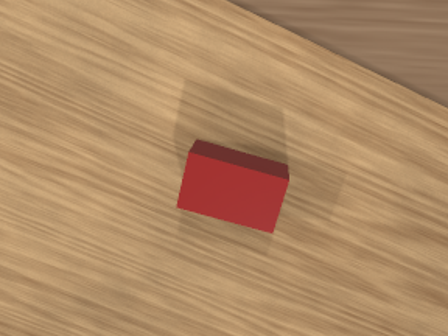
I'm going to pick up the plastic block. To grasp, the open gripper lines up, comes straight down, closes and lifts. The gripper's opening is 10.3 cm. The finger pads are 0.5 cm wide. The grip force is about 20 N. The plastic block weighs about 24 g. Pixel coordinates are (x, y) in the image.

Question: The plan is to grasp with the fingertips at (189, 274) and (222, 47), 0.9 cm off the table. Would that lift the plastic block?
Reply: Yes
